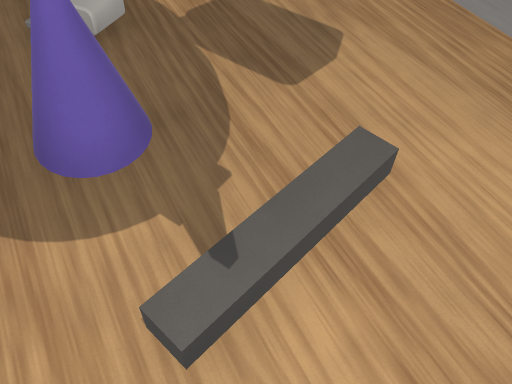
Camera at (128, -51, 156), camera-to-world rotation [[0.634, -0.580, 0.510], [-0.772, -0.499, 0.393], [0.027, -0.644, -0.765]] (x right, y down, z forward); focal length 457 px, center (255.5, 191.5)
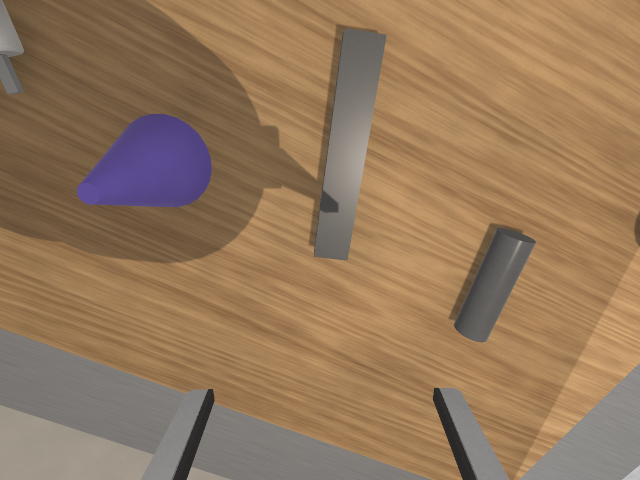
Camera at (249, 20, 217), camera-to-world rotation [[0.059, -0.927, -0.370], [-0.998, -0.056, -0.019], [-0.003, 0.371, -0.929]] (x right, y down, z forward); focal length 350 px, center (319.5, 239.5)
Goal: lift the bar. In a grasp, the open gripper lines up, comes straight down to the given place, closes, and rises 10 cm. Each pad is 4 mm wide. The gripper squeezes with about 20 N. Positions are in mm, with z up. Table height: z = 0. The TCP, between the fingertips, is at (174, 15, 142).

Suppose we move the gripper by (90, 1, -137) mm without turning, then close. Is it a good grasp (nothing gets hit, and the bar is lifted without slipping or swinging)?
Yes

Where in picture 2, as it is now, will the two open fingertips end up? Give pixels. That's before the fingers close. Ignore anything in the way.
(274, 73) and (386, 71)

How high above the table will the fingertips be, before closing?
5 mm
